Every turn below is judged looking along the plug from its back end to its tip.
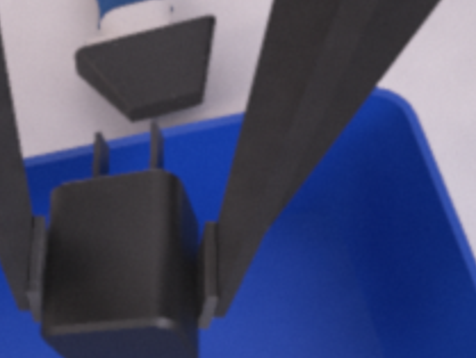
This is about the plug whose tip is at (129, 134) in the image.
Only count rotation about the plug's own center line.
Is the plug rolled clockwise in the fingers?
No
